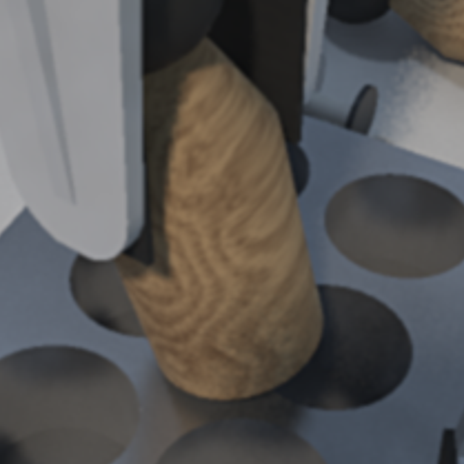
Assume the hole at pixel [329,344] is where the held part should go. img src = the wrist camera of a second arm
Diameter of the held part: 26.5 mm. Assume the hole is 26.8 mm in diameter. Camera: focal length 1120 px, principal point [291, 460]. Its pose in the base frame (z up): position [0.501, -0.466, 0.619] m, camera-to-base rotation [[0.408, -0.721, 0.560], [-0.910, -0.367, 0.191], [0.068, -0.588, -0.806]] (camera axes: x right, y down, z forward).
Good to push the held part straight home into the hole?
Not yet. Swing the held part's upper end 13 degrees to the right and 4 degrees away from the viewer, pivoting on its lower end. Move the held part 14.4 mm to the right and 2.9 mm away from the viewer. Then push it straight in.
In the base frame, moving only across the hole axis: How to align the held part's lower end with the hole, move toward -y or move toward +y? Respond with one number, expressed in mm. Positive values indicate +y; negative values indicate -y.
-12.4
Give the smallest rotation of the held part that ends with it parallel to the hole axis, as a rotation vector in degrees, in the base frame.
[11, 8, 0]
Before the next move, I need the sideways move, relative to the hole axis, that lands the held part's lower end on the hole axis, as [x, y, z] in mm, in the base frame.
[7.8, -12.4, 0.0]
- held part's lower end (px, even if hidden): [238, 331]
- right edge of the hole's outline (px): [413, 352]
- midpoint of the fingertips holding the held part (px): [172, 174]
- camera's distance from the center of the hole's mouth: 17.9 cm
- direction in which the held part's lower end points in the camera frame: [0.17, 0.54, 0.82]
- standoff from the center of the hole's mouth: 4.3 mm
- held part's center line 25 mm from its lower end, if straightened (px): [243, 206]
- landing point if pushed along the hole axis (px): [237, 350]
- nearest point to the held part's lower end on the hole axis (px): [332, 326]
